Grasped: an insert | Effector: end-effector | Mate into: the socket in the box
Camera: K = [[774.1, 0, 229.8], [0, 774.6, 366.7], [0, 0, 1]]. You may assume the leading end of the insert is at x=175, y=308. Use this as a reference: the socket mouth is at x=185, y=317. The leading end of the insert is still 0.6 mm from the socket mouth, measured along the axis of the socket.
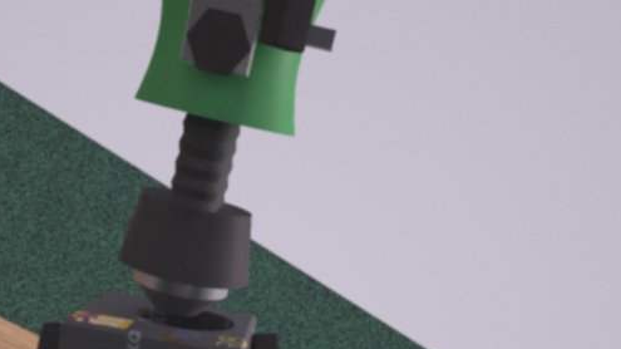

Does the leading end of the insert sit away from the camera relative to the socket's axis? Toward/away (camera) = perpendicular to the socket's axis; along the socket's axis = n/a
yes

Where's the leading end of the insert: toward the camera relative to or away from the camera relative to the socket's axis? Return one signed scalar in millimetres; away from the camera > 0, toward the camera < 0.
+5.6

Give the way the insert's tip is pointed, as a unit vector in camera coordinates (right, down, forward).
[-0.22, 0.92, 0.32]

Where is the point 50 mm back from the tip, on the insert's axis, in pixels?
x=219, y=94

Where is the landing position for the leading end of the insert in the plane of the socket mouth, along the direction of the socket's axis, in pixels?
x=174, y=310

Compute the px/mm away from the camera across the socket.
0.9

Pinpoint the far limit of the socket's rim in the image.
x=186, y=307

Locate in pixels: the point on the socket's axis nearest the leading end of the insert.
x=186, y=314

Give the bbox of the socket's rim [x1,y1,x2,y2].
[136, 305, 234, 331]

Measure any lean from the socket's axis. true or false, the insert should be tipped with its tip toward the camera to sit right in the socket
true

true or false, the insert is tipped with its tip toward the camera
false

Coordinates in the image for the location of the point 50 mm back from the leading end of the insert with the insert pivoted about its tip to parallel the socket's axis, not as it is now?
x=203, y=91

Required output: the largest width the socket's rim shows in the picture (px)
99 px

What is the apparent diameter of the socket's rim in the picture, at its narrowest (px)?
22 px

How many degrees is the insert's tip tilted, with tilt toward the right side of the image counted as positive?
-4°

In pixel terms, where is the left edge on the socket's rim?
x=136, y=310
